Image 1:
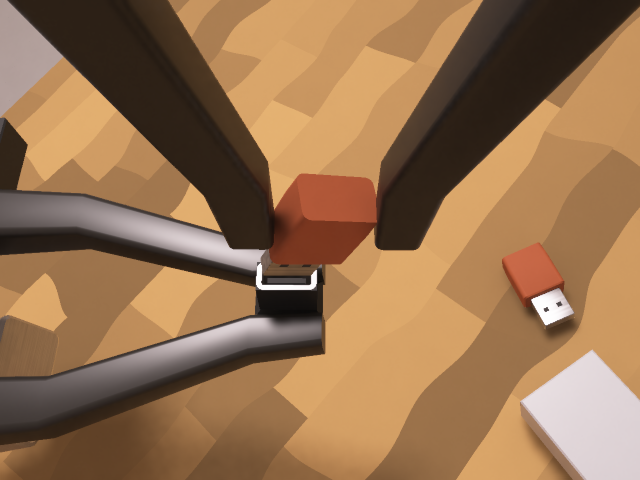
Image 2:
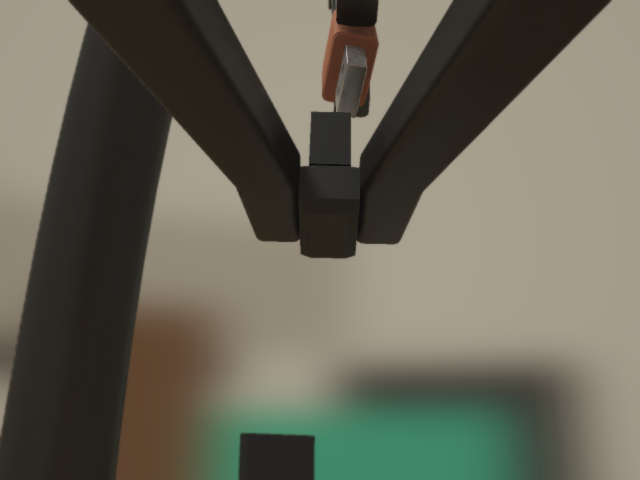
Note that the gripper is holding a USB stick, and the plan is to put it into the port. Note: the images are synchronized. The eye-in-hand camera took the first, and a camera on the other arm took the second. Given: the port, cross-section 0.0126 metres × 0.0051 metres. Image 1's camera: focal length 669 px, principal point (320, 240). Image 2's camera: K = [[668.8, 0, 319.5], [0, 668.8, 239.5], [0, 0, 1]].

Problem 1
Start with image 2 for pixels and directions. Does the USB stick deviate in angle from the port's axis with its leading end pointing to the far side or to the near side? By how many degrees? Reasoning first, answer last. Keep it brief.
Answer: Leading end at (351, 91)
30 mm back along its center line: (347, 45)
If it were straight, that would be at (351, 2)
The difference has a component of 36.8 px to the far side
At about 3.35 px/mm, that's 36.8 / 3.35 = 11.0 mm
Its tail end leans asin(11.0 / 30) = 22° that way, so its leading end points to the near side
=> Near side, 22°
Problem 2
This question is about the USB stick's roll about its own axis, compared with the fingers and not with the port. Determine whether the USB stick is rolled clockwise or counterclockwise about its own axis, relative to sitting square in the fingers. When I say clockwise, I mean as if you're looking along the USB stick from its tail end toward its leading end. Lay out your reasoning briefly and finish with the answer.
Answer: Across its leading end, its midline runs from (341, 89) to (361, 93)
Square in the fingers, that would run from (341, 91) to (362, 91)
So it's rolled about 10° counterclockwise
=> Counterclockwise
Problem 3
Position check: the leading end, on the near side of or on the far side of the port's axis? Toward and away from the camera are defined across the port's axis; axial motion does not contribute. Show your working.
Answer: Image 2: leading end at (351, 91), port at (330, 138)
Image 1: leading end at (286, 266), port at (286, 276)
Let g be the gap along the axis, d the offset away from image 2's camera, and s the offset to the right in image 2
s ≈ 4.2 mm
In image 2 it looks 10.1 mm out along the axis: 0.74 g - 0.67 d + 0.01 s = 10.1
In image 1 it looks 0.1 mm across the axis (right is positive): 0.99 d - 0.15 s = 0.1
Solving: g = 14.3 mm, d = 0.7 mm
=> Far side
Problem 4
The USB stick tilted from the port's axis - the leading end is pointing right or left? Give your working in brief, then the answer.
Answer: Leading end at (351, 91)
30 mm back along its center line: (347, 45)
If it were straight, that would be at (351, 2)
The difference has a component of 3.2 px left
At about 4.08 px/mm, that's 3.2 / 4.08 = 0.8 mm
Its tail end leans asin(0.8 / 30) = 2° that way, so its leading end points right
=> Right
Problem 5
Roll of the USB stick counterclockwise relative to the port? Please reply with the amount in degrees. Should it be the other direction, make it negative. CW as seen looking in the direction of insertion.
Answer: +10
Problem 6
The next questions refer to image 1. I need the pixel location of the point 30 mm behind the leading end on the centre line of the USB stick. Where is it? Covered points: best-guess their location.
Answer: (336, 201)
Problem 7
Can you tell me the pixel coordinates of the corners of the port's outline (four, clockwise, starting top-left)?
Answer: (261, 266), (311, 266), (311, 285), (261, 285)
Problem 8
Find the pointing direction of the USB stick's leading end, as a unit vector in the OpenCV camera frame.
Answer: [-0.36, 0.45, 0.82]
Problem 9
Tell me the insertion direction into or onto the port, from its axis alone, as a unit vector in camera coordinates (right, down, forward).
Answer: [0.00, 0.47, 0.88]
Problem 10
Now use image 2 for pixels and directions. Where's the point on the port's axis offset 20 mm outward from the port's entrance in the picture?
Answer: (332, 70)
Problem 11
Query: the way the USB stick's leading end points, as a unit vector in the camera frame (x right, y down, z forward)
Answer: [0.00, 0.57, -0.82]
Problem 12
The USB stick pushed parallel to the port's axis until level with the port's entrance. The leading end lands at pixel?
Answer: (351, 141)
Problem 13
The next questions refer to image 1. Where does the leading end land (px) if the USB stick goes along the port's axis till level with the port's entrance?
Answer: (288, 291)
